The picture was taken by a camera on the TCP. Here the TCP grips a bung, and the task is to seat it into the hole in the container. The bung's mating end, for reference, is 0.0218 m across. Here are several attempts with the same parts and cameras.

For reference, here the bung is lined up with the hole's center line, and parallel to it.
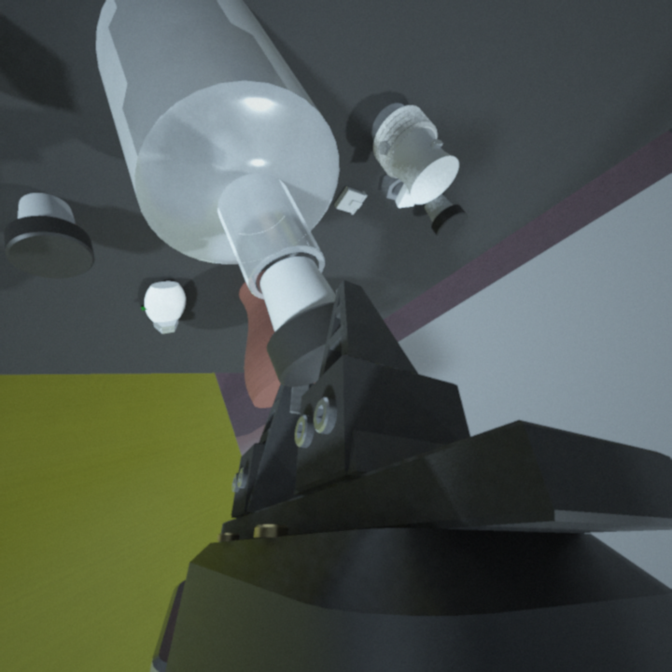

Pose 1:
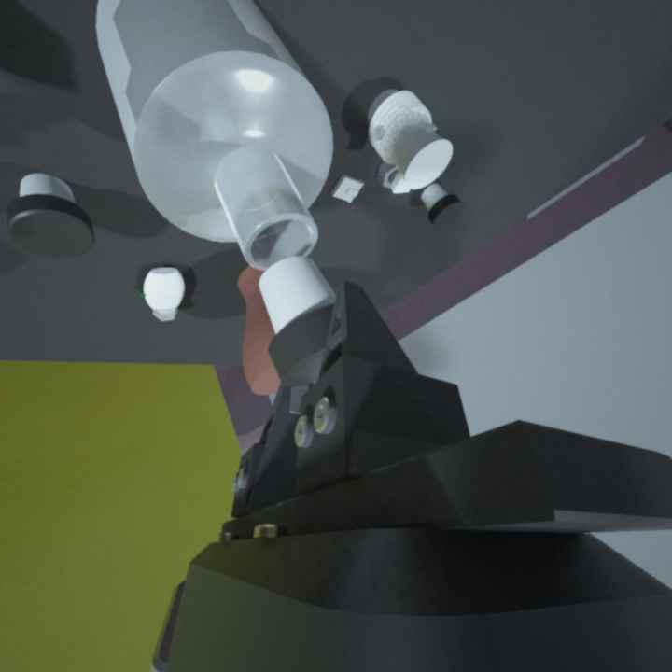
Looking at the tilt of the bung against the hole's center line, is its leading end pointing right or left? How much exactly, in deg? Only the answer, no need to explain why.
1° left

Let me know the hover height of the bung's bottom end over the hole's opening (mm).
11.8

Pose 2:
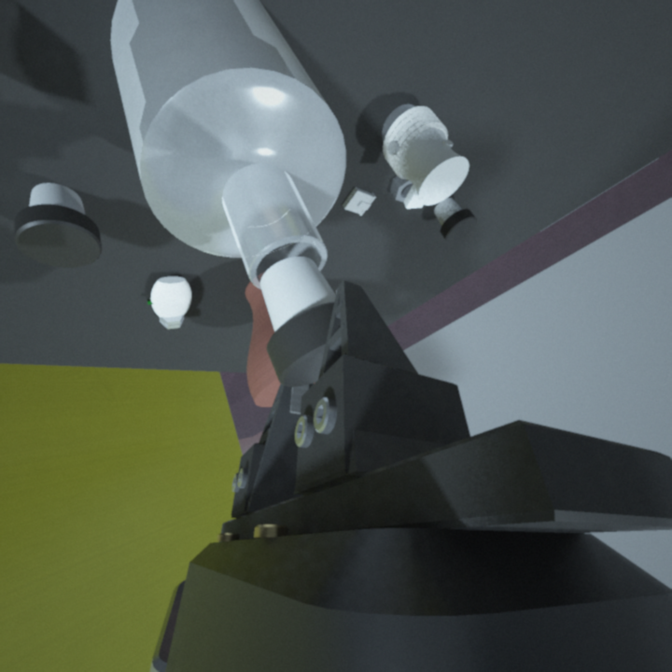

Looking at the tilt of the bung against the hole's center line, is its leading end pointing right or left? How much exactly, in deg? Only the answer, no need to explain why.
2° left

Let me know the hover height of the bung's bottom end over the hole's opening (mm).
1.9

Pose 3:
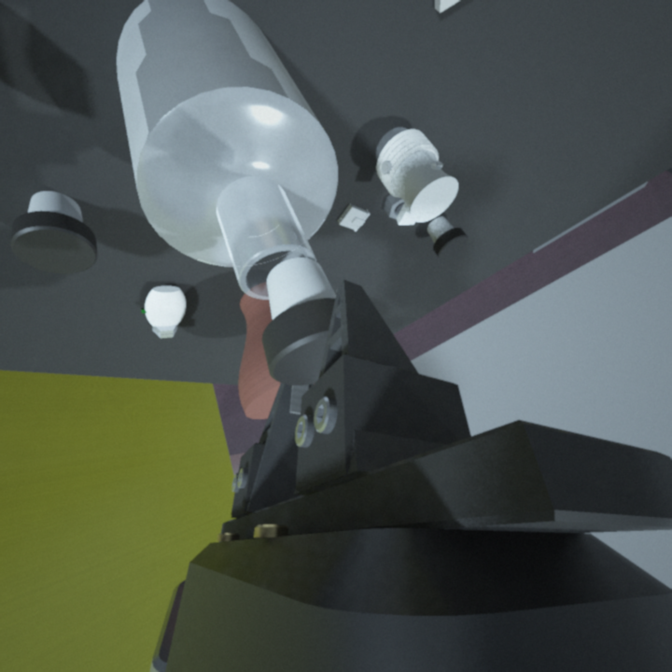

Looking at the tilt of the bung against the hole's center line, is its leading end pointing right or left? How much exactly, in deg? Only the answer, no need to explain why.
4° right

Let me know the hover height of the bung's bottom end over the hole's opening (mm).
1.5

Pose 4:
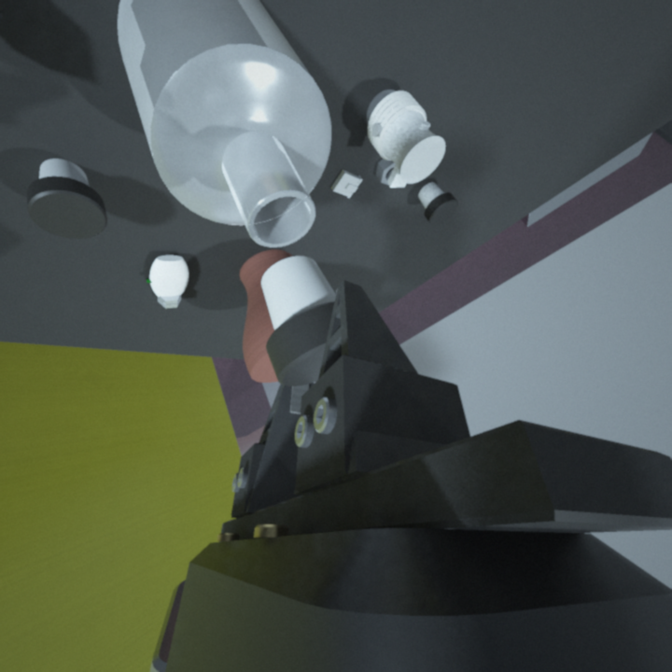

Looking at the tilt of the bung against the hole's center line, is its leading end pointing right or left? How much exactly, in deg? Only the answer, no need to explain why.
0°

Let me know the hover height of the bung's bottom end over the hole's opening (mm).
25.5

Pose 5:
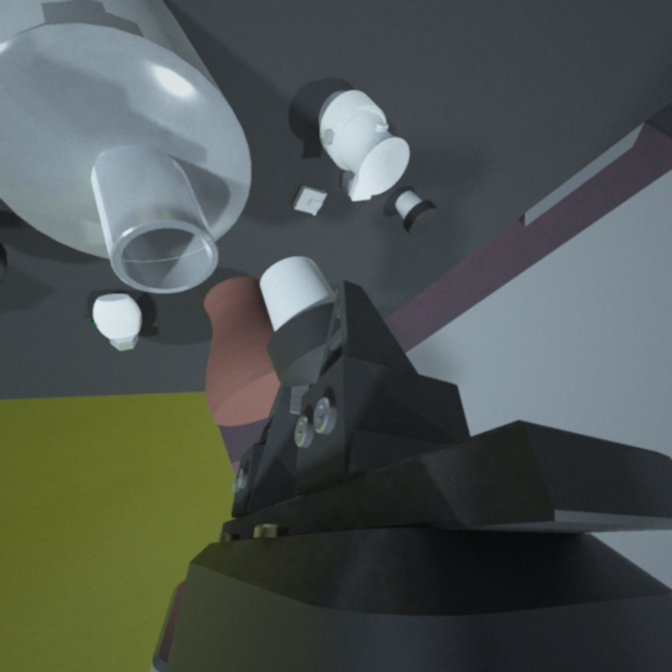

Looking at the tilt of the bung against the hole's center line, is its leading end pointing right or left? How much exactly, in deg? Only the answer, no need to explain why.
2° right

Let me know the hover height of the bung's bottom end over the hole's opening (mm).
8.3

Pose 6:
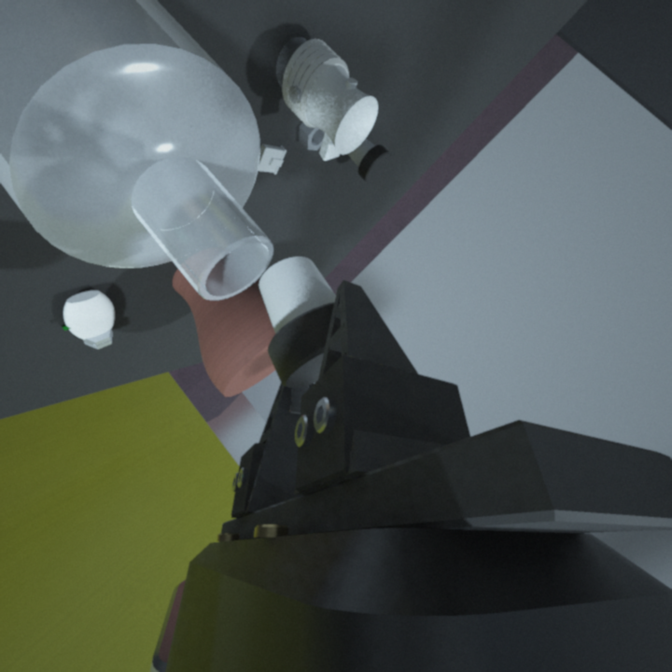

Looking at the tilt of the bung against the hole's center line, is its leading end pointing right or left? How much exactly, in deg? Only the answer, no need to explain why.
13° right

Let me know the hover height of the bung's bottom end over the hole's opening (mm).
8.2

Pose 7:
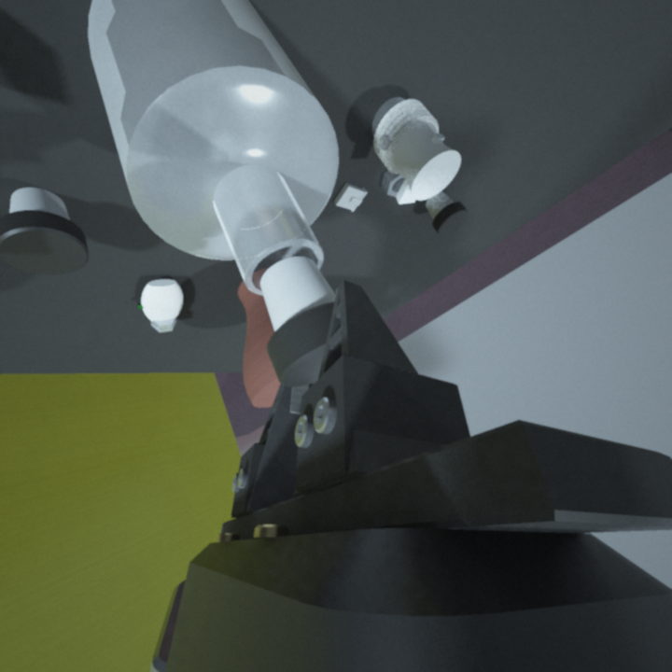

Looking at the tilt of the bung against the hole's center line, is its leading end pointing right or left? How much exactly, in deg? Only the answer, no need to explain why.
0°

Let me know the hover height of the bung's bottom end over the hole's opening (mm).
0.1
